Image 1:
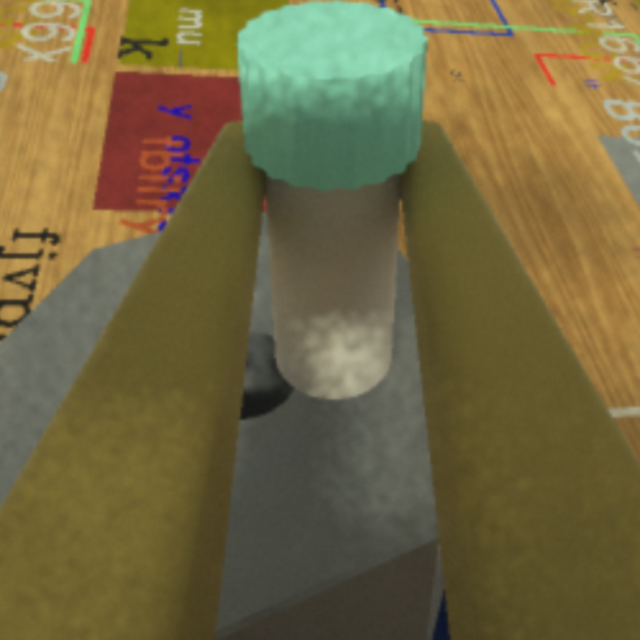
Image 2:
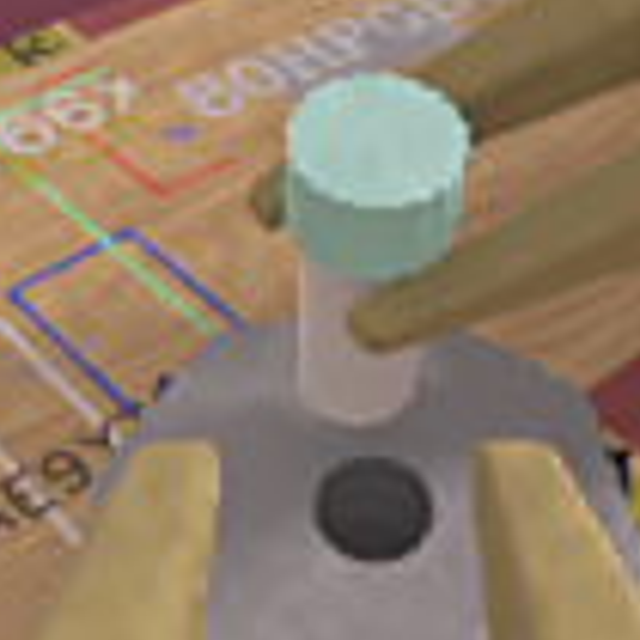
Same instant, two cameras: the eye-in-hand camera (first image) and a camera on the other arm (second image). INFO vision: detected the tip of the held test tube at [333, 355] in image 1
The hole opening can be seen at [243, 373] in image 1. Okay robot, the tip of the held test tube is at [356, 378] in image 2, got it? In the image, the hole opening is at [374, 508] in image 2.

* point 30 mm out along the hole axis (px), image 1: [231, 237]
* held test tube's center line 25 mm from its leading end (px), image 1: [333, 231]
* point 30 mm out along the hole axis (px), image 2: [385, 408]
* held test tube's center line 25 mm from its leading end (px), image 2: [364, 282]
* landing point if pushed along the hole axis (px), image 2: [353, 417]
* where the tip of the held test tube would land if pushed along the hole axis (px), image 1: [333, 405]

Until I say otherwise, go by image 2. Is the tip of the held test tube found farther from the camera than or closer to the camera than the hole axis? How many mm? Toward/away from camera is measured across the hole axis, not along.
16.4 mm farther

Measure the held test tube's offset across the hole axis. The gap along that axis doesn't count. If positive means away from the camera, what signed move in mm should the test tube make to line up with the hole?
-16.4 mm

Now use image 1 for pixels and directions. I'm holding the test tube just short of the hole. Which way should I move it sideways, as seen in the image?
Left.

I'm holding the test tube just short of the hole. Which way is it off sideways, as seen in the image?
Right.
